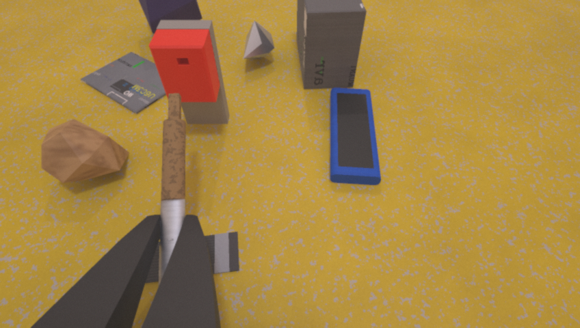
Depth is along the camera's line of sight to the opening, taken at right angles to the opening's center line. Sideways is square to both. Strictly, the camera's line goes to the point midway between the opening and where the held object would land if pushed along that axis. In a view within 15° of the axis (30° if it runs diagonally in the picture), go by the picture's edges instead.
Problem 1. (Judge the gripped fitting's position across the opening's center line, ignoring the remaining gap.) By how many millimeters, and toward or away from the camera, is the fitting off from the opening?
5 mm away from the camera.

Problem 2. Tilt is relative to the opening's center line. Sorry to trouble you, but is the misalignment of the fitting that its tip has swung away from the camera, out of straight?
No

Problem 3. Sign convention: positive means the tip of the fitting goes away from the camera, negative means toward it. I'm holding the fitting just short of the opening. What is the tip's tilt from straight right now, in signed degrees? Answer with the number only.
-19

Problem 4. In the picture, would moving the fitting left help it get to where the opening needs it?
Yes

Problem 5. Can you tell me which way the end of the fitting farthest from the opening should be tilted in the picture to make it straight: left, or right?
Left

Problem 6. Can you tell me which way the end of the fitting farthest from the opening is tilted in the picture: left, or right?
Right

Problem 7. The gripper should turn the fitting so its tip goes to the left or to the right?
So the tip goes to the right.
